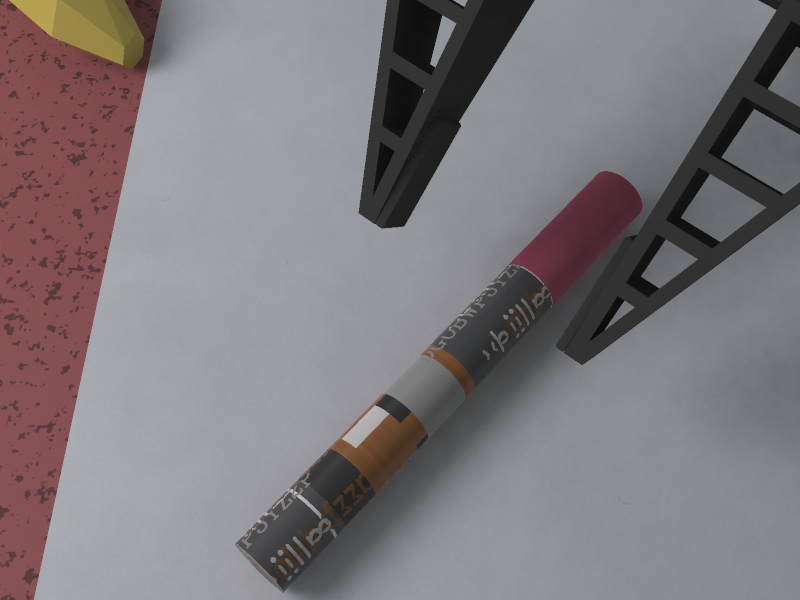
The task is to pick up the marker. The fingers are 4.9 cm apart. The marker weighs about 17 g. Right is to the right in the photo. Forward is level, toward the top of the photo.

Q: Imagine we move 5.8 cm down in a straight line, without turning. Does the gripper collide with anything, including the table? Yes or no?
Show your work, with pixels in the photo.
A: Path of the gripper's tip: (475, 284) to (459, 379)
Height above the table: 3.6 cm to -2.2 cm
After 3.1 cm, a finger hits the table at (557, 394).
Answer: Yes
